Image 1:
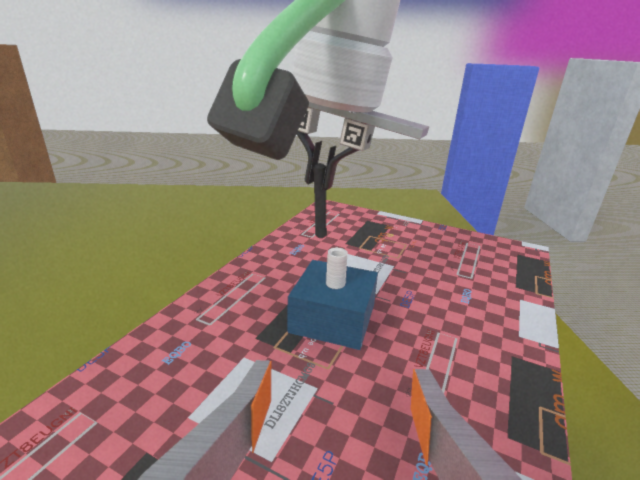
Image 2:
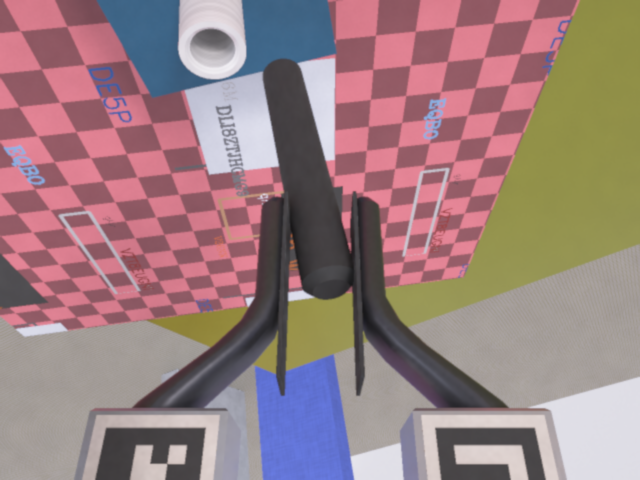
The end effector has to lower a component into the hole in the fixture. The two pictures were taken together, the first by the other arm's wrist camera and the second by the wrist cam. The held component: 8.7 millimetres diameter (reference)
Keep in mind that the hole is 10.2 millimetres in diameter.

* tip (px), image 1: (321, 236)
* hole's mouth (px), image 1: (337, 252)
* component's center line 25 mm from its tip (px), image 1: (320, 206)
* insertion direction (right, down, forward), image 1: [-0.04, 0.89, 0.46]
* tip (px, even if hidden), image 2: (281, 72)
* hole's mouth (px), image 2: (212, 51)
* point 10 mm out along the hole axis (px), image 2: (213, 79)
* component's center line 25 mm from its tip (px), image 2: (299, 150)
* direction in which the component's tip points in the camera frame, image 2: [-0.18, -0.78, 0.60]
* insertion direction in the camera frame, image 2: [-0.14, -0.81, 0.57]
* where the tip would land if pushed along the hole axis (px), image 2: (277, 46)
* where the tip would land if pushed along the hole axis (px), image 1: (320, 247)

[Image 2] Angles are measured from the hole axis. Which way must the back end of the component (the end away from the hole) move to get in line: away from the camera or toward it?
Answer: Away from the camera

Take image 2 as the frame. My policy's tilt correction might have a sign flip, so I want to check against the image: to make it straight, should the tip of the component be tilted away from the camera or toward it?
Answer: The tip should be tilted toward the camera.

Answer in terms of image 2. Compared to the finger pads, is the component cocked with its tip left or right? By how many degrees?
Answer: 10 degrees left

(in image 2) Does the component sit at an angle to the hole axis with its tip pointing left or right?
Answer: left

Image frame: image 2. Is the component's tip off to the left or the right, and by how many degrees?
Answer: The left, 2°
